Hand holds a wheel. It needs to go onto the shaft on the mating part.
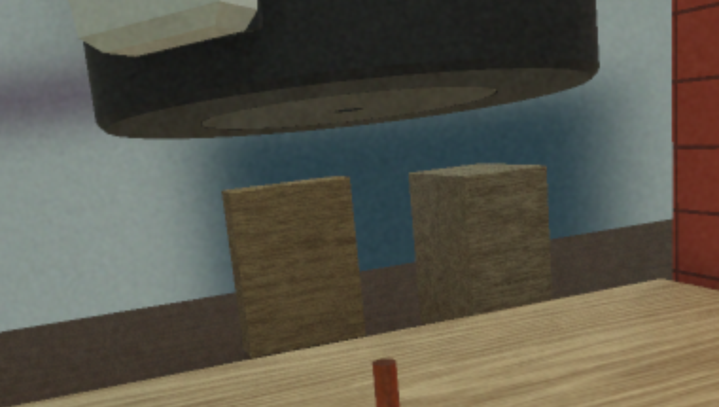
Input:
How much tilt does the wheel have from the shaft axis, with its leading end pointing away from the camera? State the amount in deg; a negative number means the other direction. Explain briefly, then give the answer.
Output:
If it were straight, the wheel would be seen about 91° from end-on
It's seen about 95° from end-on
Its rear end leans 95 - 91 = 4° away from the camera, so its leading end points towards the camera
Answer: -4
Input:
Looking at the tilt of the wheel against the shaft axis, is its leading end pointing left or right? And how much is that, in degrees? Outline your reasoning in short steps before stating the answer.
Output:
Leading end at (348, 110)
10 mm back along its center line: (338, 20)
If it were straight, that would be at (340, 19)
The difference has a component of 1.7 px left
At about 8.79 px/mm, that's 1.7 / 8.79 = 0.2 mm
Its rear end leans asin(0.2 / 10) = 1° that way, so its leading end points right
Answer: Right, 1°
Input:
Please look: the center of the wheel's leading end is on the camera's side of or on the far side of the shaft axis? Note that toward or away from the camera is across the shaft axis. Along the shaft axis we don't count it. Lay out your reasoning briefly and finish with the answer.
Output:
Leading end at (348, 110), shaft at (384, 362)
Gap along the axis ≈ 31.8 mm
Pushed straight on, it lands at (371, 370)
Its miss has a component of 7.6 px towards the camera
Scale that way ≈ 2.3 px/mm
Offset = 7.6 / 2.3 = 3.3 mm
Answer: Camera's side
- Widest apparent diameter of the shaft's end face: 24 px
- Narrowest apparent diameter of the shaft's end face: 7 px
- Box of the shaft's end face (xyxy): [372, 358, 396, 365]
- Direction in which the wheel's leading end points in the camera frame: [0.11, 0.98, 0.17]
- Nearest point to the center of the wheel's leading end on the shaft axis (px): (362, 109)
